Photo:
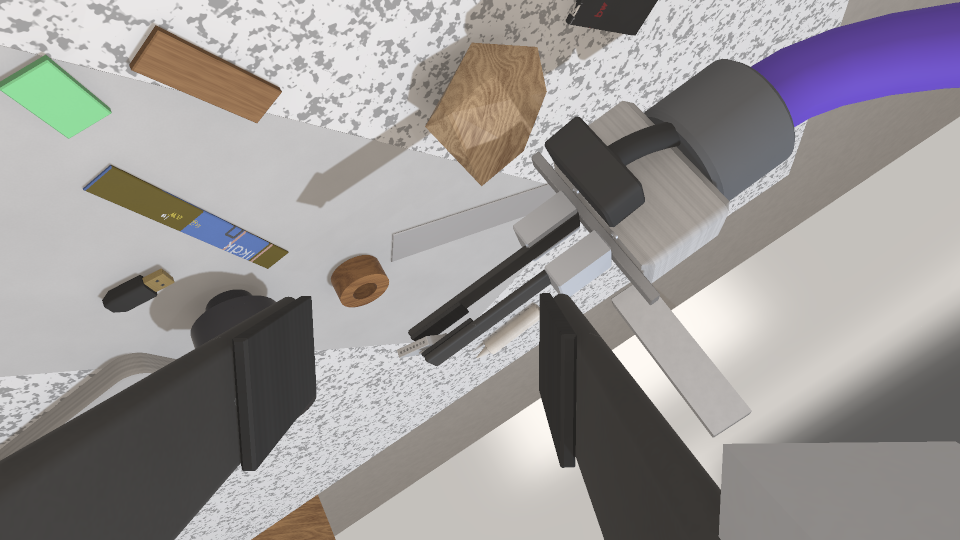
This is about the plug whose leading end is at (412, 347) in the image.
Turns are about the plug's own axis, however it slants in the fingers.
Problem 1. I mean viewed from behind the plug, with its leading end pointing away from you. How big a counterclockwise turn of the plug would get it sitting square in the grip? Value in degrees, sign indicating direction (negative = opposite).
-17.7
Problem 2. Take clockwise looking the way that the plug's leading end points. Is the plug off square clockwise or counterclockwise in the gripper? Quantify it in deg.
17.7° counterclockwise
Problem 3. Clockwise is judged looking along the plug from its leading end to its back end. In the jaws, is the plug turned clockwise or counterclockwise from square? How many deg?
17.7° clockwise
